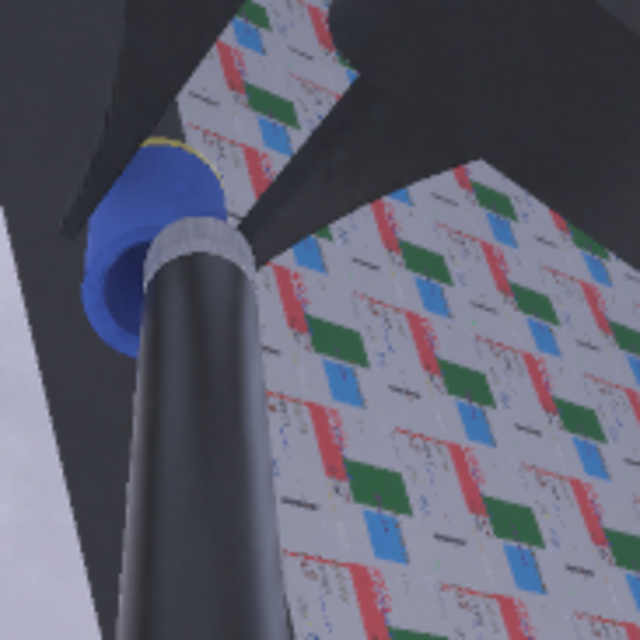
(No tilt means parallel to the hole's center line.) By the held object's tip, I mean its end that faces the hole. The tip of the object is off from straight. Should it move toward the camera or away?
toward
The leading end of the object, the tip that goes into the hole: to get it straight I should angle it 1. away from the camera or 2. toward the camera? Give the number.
2
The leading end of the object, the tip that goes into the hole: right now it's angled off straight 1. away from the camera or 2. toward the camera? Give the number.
1
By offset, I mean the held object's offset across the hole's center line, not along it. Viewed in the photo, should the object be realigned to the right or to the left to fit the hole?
Left
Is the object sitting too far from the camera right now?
No
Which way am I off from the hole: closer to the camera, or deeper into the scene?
Closer to the camera.
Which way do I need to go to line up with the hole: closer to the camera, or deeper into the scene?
Deeper into the scene.
